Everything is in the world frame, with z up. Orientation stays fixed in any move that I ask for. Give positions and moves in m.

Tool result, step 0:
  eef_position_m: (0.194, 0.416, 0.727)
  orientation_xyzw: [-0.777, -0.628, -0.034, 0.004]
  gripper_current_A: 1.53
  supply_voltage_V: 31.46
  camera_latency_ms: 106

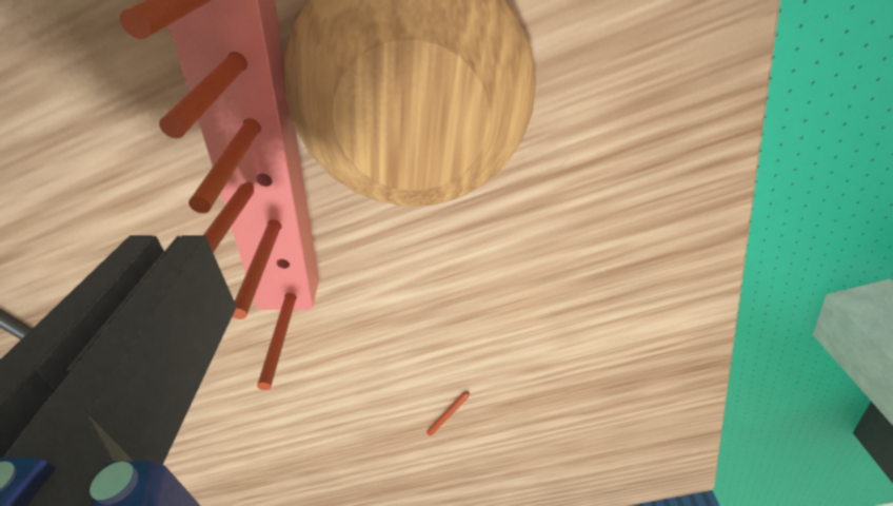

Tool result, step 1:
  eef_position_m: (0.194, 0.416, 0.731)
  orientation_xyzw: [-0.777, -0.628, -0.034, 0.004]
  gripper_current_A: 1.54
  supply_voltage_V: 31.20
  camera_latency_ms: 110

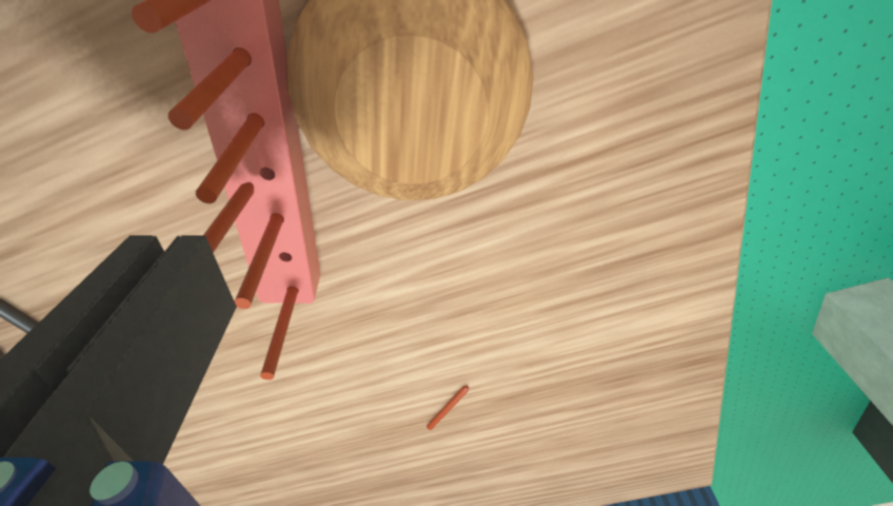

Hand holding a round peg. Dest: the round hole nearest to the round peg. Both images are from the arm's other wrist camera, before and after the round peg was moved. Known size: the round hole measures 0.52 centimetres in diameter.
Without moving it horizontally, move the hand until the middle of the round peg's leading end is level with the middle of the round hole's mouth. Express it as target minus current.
(0.000, 0.000, -0.006)
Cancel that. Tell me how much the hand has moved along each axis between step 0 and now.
(0.000, 0.000, 0.004)
